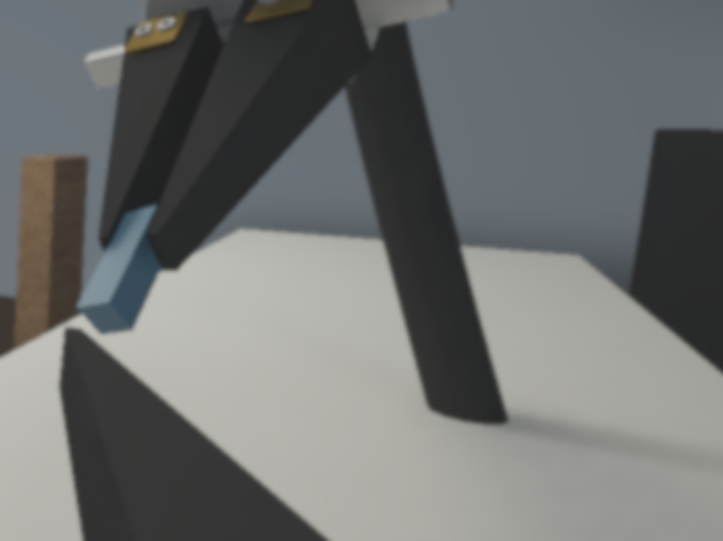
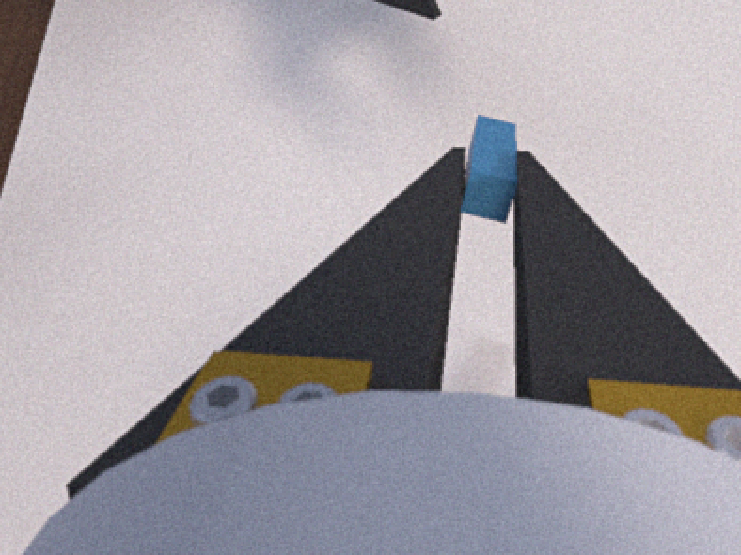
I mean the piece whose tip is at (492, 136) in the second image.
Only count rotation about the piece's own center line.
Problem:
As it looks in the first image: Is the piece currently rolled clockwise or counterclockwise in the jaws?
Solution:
counterclockwise

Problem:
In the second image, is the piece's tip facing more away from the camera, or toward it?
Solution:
away

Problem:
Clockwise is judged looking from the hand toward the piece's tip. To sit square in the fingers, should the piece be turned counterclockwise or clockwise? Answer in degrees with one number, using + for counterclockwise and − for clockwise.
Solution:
11
